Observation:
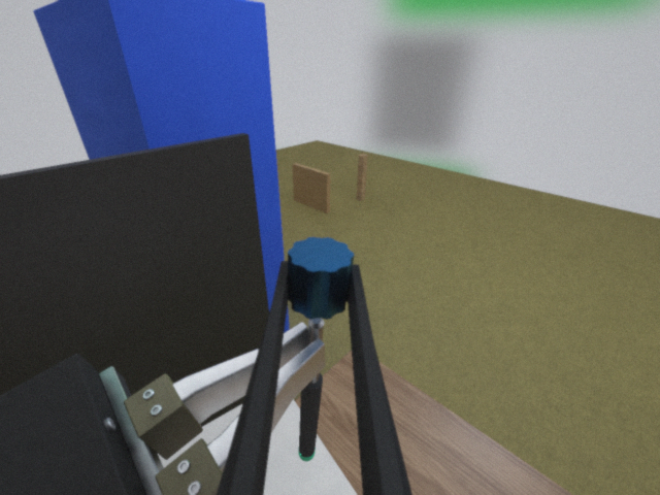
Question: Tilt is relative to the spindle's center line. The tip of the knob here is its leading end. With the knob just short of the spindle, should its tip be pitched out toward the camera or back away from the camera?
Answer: Back away from the camera
